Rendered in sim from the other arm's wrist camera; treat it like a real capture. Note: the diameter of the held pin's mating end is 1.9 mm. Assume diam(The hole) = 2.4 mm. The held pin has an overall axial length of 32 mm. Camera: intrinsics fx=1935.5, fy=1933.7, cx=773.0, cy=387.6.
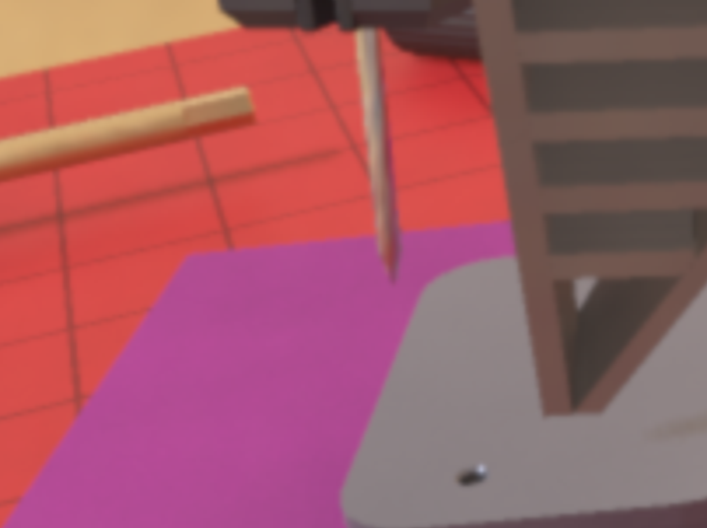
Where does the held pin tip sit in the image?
(393, 284)

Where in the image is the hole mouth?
(472, 476)

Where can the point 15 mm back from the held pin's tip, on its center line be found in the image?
(374, 94)

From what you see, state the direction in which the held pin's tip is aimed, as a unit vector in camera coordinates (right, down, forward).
[0.03, 0.94, 0.33]

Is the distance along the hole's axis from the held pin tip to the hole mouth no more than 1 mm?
No

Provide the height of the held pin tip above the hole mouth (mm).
17.6 mm

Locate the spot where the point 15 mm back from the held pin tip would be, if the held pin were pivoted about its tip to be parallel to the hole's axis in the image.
(351, 104)

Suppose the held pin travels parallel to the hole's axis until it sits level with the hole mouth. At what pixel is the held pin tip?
(437, 476)

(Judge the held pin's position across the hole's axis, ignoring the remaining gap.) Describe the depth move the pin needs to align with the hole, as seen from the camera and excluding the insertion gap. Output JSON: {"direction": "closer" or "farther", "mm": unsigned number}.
{"direction": "closer", "mm": 1.2}

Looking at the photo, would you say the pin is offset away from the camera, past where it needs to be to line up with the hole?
Yes

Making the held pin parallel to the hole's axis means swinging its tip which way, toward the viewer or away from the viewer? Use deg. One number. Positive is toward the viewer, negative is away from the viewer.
-8

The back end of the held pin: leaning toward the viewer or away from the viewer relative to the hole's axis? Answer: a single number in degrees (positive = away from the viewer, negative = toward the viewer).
+8

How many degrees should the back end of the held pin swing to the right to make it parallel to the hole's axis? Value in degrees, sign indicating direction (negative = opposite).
-7

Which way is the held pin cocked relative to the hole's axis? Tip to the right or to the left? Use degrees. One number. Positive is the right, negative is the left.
-7
